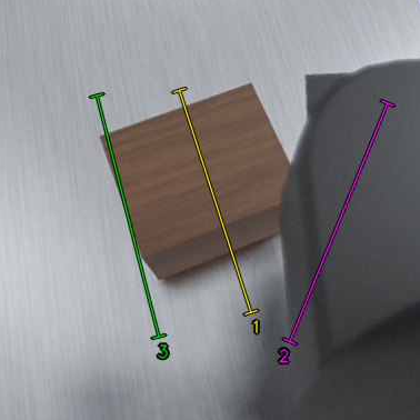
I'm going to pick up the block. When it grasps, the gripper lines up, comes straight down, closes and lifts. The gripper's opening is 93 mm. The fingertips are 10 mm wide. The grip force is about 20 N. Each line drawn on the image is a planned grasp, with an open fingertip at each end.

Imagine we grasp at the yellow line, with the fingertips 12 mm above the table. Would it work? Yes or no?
Yes
